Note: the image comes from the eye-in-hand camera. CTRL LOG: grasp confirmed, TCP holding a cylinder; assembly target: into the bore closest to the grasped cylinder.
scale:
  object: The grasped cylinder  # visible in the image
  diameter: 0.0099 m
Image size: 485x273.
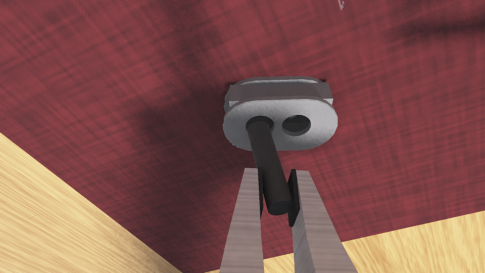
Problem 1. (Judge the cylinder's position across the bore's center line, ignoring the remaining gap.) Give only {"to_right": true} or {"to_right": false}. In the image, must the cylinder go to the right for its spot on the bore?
{"to_right": true}
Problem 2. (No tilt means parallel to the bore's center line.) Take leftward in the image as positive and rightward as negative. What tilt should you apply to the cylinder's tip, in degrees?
-10°
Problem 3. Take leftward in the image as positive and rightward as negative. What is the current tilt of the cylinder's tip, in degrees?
10°
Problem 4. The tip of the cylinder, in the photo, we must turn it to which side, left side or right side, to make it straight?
right
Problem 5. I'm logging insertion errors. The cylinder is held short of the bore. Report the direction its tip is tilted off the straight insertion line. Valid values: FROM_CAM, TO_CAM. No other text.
TO_CAM
